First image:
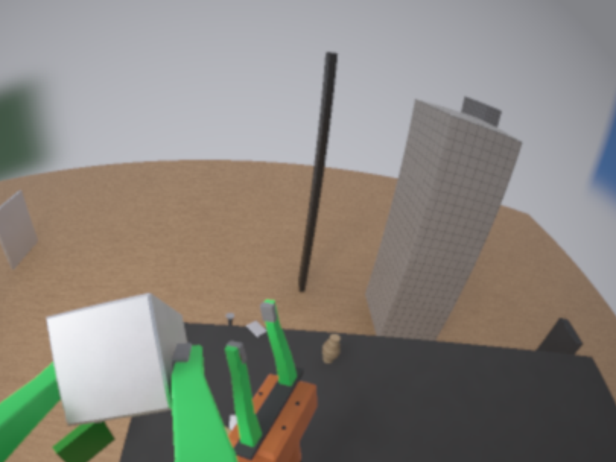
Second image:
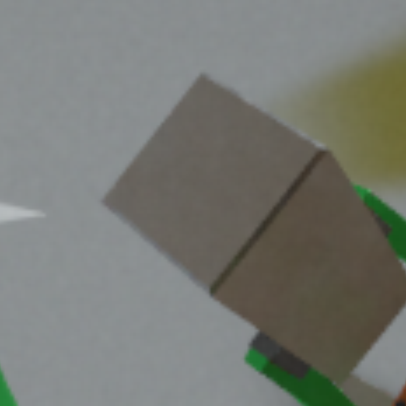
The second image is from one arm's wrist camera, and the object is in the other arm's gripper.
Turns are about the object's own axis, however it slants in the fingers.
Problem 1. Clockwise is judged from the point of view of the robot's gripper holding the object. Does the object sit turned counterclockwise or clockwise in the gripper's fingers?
Counterclockwise
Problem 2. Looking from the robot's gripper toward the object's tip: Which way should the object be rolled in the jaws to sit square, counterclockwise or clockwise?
Clockwise
